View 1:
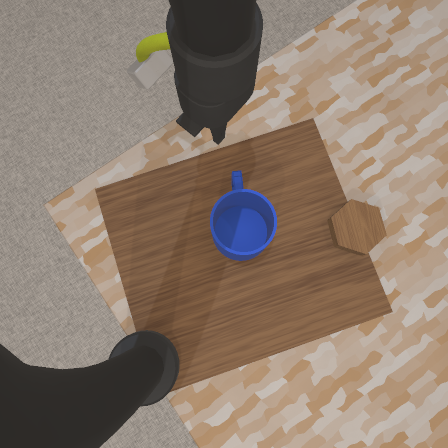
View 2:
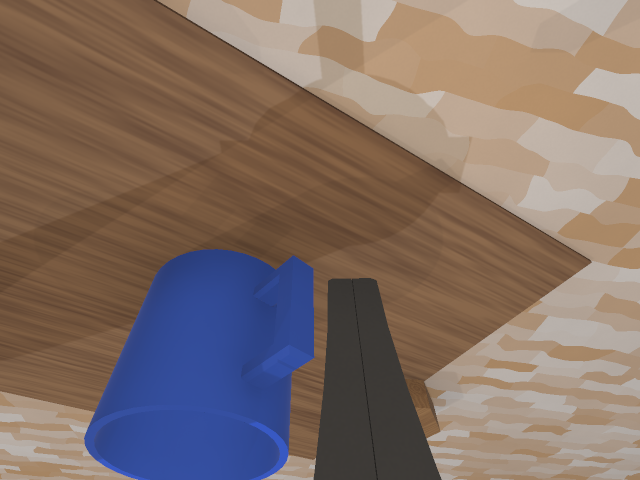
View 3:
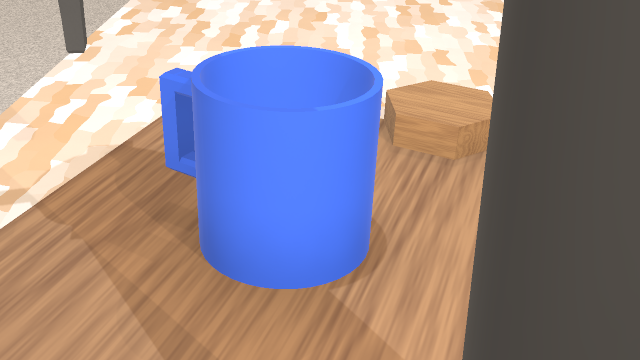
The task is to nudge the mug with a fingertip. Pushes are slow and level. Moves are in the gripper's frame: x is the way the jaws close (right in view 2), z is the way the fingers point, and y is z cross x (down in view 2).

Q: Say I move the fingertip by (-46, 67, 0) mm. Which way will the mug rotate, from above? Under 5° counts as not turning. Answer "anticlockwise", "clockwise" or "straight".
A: straight

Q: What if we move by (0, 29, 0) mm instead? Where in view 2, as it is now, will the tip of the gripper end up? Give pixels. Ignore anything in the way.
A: (346, 349)

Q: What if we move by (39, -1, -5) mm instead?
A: (503, 294)

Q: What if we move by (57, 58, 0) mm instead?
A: (497, 393)

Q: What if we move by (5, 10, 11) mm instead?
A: (363, 284)

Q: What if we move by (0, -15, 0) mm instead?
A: (354, 243)

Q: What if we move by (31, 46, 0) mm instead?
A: (431, 377)

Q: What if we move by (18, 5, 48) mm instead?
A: (386, 203)

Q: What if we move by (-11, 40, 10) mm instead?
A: (313, 345)
